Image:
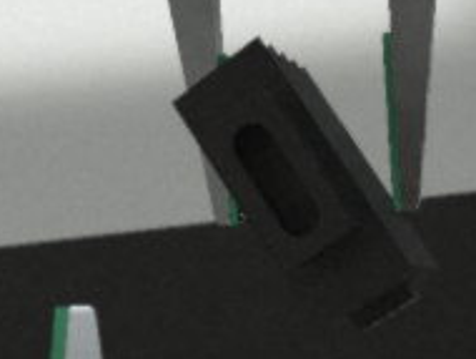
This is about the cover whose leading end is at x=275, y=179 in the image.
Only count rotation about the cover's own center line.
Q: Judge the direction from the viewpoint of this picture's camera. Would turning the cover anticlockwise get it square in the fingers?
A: no
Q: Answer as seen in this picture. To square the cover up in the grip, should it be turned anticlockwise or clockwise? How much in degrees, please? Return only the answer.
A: 30° clockwise
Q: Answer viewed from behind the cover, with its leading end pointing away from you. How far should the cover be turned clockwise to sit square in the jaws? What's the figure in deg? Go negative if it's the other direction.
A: -30
